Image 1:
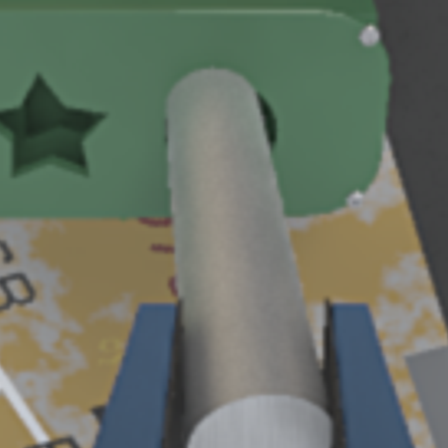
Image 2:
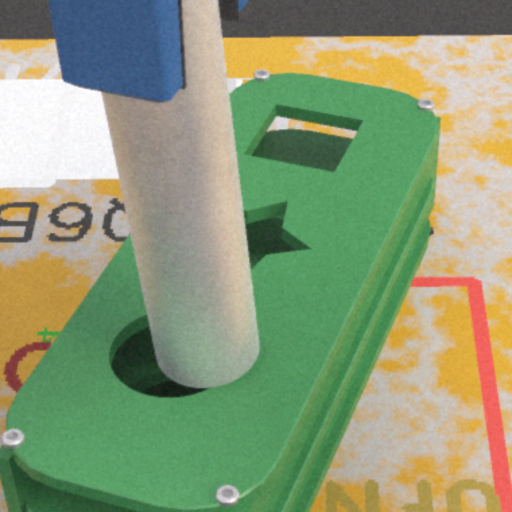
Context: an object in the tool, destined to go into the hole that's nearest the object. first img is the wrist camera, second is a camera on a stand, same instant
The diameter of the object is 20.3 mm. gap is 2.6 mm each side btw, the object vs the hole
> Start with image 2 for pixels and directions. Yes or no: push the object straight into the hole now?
No. Tilt the object's rear end 3 degrees right and 4 degrees farther from the camera, pivoting on its tip. Move the object 6.6 mm left. Then push it straight in.
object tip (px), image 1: (212, 108)
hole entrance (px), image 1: (220, 131)
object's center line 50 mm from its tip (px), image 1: (234, 258)
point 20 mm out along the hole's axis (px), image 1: (220, 182)
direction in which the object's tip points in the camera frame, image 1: [-0.12, -0.52, 0.84]
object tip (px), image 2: (207, 348)
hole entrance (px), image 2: (174, 351)
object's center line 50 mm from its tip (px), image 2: (174, 145)
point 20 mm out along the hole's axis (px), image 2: (166, 273)
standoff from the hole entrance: 1.1 mm
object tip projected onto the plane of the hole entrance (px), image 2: (208, 352)
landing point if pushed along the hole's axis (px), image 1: (212, 106)
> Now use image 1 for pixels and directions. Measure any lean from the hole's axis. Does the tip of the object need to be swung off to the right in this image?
Yes.
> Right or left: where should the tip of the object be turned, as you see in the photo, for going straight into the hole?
right
